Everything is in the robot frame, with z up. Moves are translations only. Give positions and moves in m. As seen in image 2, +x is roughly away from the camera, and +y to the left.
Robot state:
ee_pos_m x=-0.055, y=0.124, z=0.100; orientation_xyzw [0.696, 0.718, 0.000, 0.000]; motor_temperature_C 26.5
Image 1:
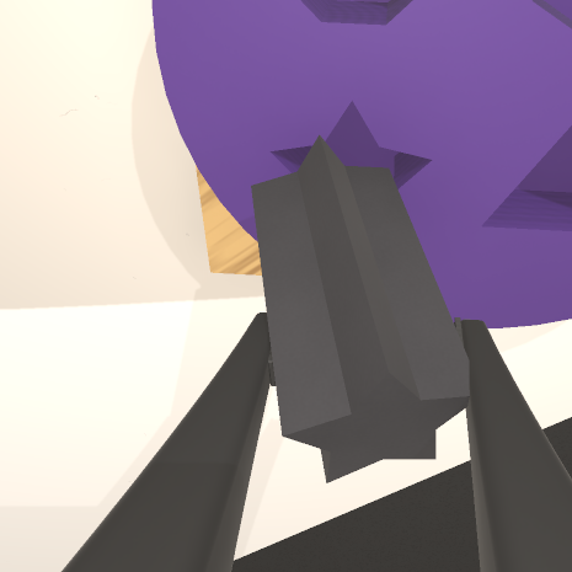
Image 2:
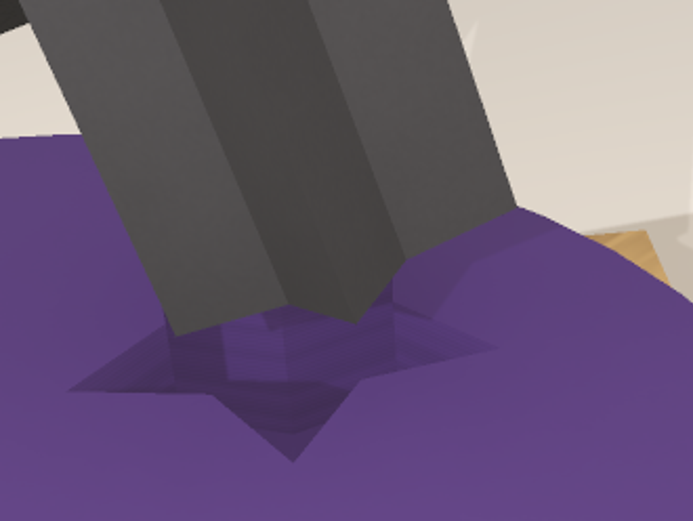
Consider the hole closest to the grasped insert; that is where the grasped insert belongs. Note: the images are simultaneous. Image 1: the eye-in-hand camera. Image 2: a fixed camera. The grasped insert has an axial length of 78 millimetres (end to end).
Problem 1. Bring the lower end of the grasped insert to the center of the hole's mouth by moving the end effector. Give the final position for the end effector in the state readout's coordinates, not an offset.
x=-0.055, y=0.132, z=0.090
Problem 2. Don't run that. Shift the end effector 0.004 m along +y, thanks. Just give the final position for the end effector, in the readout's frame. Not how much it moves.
x=-0.055, y=0.128, z=0.100
